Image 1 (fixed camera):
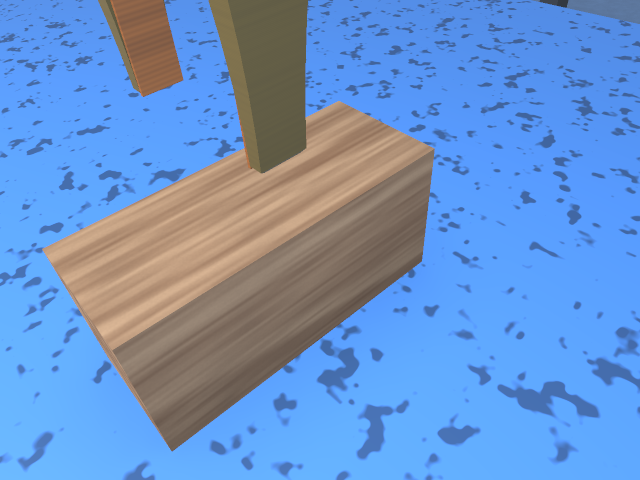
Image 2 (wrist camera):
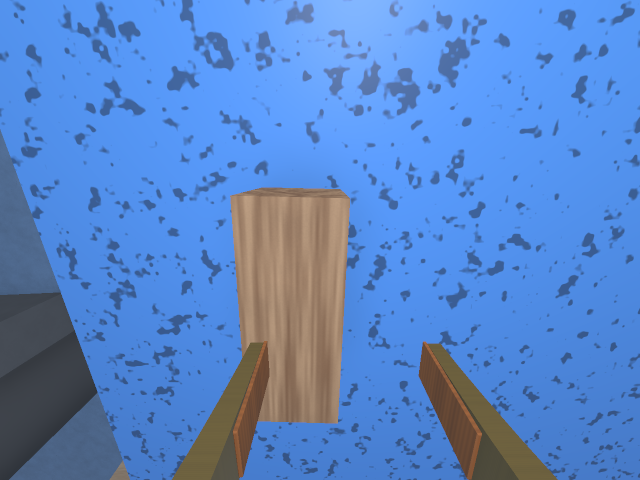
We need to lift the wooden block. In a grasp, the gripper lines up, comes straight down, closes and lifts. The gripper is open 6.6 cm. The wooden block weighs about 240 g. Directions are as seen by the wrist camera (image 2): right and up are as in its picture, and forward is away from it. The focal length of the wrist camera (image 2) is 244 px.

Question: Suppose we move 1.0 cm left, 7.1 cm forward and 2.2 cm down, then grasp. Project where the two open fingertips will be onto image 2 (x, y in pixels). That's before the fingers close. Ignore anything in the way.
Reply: (275, 341) and (366, 341)

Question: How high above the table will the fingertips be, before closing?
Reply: 1.5 cm

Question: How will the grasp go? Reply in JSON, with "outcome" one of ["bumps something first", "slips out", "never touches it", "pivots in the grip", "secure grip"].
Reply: {"outcome": "bumps something first"}
